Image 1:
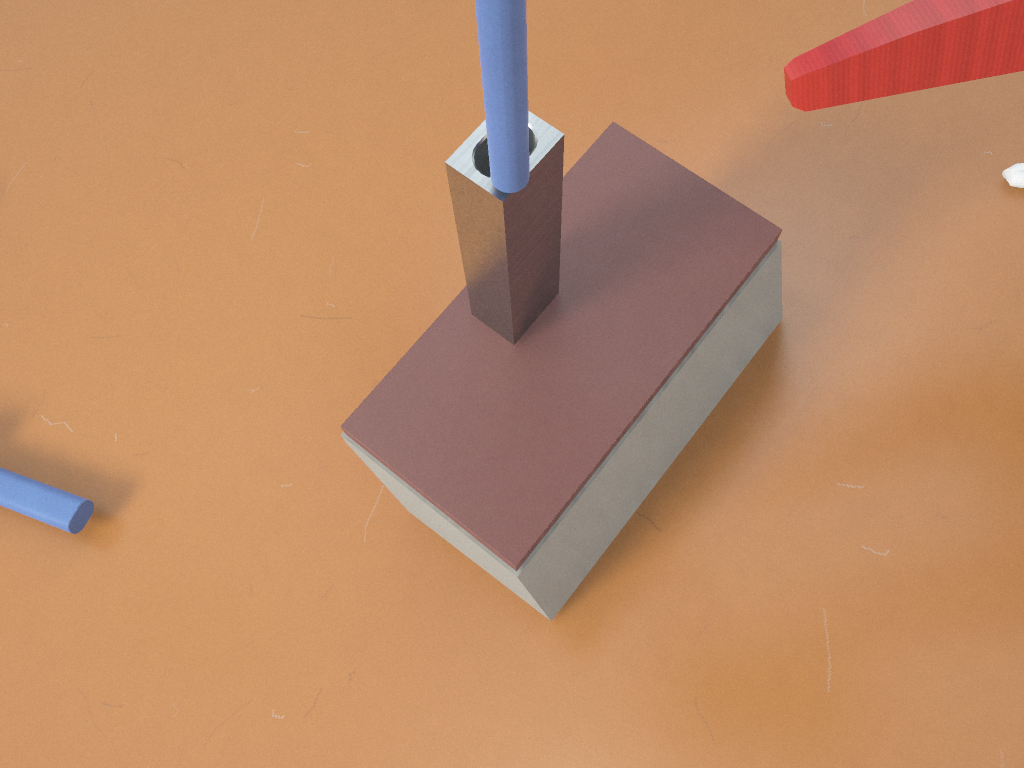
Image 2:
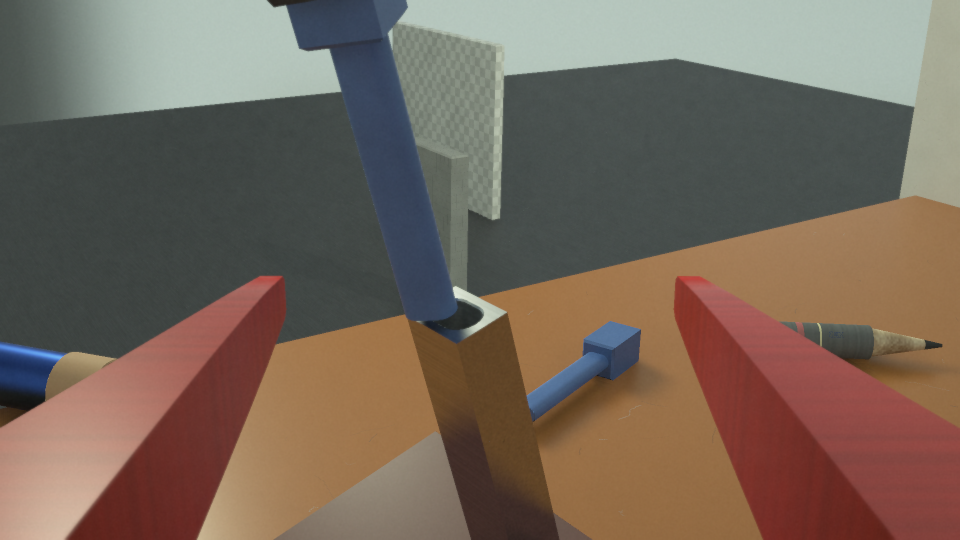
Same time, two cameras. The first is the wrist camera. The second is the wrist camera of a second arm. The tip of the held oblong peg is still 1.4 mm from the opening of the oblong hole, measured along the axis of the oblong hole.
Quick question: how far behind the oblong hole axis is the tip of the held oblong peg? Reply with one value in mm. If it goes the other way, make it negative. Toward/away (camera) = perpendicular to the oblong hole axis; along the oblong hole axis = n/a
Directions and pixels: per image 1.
-4.8

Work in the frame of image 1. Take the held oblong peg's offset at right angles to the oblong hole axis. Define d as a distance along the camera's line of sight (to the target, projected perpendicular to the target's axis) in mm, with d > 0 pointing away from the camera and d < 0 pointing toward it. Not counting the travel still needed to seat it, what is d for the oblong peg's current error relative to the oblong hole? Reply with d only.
-4.8

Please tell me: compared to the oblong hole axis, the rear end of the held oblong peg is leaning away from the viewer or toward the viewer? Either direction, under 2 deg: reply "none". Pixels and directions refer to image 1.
none

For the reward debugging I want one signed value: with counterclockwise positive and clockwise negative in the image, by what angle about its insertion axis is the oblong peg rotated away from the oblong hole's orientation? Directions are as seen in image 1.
39°

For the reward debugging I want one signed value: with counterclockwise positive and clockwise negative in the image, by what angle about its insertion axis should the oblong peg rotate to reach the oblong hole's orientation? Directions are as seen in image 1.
-39°

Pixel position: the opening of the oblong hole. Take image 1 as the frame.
(504, 148)

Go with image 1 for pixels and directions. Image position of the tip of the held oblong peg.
(510, 166)

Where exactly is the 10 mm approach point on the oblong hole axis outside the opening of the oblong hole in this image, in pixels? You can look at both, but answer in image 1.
(502, 113)

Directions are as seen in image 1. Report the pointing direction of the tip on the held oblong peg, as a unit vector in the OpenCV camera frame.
[0.02, 0.35, 0.94]

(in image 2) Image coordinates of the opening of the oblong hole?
(456, 313)

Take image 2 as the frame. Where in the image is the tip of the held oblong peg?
(431, 311)

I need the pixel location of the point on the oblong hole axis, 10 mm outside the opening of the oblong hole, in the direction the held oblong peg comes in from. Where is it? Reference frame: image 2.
(445, 272)

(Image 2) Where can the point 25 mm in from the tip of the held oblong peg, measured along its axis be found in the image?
(402, 205)

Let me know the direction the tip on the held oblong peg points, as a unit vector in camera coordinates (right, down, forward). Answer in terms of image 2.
[0.20, 0.84, 0.50]

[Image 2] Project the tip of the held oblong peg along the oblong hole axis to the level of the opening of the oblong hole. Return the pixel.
(433, 317)

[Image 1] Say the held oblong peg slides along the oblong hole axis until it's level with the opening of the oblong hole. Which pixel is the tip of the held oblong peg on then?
(510, 170)

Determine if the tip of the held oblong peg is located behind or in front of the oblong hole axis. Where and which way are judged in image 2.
Behind

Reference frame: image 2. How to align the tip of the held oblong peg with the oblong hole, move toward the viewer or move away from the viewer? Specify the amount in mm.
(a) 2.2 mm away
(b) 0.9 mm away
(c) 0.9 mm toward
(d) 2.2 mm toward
c

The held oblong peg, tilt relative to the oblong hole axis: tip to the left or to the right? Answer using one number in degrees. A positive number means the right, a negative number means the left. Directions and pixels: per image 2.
0
